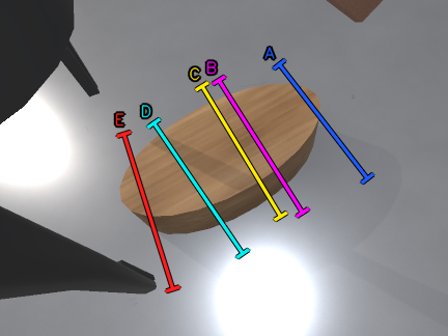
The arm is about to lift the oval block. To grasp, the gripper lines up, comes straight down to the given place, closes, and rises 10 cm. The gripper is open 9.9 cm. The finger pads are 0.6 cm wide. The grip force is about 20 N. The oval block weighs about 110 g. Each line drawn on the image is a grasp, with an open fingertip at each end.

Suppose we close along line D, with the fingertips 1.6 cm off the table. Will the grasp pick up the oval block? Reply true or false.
true
